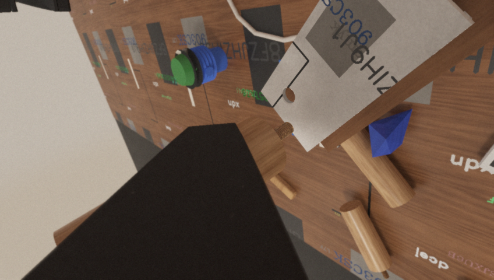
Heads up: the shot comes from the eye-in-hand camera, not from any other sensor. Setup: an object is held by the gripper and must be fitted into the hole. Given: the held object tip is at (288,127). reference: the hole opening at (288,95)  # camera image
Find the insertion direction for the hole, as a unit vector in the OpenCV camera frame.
[0.74, -0.41, 0.53]
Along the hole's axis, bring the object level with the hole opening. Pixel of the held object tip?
(300,120)
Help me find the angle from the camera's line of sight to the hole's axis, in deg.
46.6°
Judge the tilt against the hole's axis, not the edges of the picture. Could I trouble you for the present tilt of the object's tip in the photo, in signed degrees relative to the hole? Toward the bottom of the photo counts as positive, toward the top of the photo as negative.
-2.6°
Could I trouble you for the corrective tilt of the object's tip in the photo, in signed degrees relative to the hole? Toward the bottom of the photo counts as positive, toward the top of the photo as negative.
+2.6°
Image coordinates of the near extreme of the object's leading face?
(292,125)
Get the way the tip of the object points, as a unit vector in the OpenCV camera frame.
[0.73, -0.46, 0.51]
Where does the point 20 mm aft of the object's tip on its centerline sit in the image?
(257,148)
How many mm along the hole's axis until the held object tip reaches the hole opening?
8 mm
